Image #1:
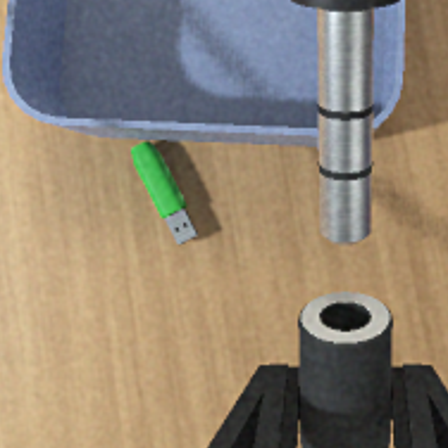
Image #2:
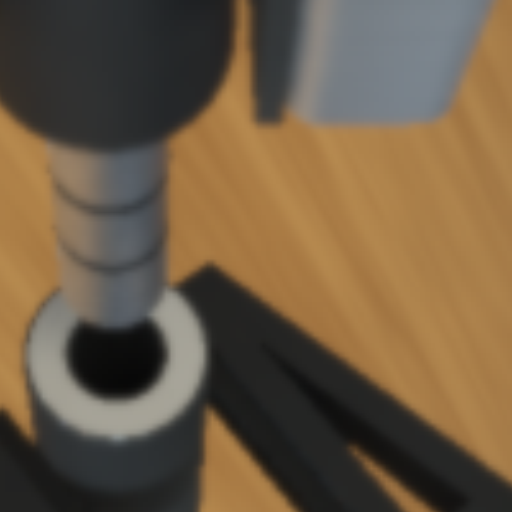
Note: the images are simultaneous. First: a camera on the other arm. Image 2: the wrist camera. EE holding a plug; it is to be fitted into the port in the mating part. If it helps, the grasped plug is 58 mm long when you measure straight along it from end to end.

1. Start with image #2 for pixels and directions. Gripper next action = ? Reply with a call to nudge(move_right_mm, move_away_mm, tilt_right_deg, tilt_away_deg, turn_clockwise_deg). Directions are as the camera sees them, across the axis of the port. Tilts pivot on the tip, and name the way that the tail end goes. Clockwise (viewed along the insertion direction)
nudge(0.0, 0.0, 0, 0, 0)
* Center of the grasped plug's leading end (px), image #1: (345, 236)
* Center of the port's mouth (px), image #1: (345, 316)
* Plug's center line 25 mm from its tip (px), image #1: (345, 40)
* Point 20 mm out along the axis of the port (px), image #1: (345, 172)
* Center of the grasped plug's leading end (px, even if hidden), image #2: (113, 283)
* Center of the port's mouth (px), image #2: (116, 353)
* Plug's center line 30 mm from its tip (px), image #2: (104, 32)
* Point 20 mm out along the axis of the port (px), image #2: (111, 222)
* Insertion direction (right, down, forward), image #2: [-0.04, 0.26, 0.97]
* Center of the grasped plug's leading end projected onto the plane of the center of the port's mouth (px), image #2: (116, 353)
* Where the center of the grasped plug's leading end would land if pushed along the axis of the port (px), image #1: (345, 316)
